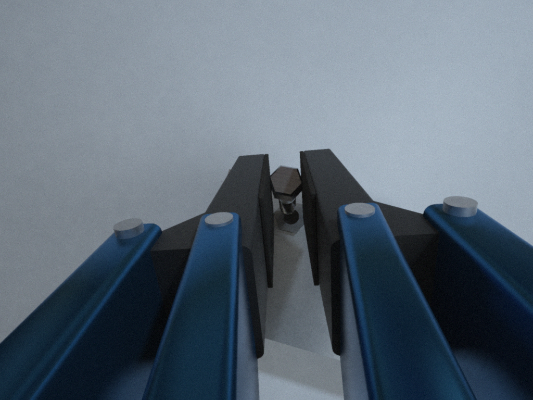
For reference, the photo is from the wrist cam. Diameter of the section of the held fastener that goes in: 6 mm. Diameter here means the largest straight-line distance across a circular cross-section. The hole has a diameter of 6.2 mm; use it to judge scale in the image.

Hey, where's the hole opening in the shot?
x=290, y=216
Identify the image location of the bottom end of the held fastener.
x=287, y=206
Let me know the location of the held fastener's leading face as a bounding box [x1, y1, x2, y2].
[280, 199, 295, 214]
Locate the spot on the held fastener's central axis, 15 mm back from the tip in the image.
x=286, y=192
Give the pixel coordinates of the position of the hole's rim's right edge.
x=299, y=216
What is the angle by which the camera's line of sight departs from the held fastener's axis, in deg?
18.1
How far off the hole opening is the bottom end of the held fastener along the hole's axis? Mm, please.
Hard to tell when looking along the axis: about 0 to 10 mm. A side view would help.
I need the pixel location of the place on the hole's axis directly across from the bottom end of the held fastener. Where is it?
x=291, y=213
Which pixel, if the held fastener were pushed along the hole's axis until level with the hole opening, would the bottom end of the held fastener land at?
x=287, y=210
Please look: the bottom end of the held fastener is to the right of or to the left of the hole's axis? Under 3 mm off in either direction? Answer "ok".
ok
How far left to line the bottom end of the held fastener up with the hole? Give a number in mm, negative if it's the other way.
-1.2
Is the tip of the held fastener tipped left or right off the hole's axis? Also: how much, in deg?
1.2 degrees right
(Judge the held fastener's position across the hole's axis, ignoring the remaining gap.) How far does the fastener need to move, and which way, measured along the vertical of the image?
2.4 mm toward the bottom
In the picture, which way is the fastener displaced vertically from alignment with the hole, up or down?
Up
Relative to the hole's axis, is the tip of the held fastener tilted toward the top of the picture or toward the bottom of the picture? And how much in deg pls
2.7 degrees down
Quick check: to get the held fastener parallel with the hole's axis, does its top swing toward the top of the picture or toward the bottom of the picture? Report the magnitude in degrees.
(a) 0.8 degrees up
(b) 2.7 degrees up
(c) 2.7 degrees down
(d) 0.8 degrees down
c
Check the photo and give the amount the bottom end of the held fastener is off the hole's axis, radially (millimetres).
2.7
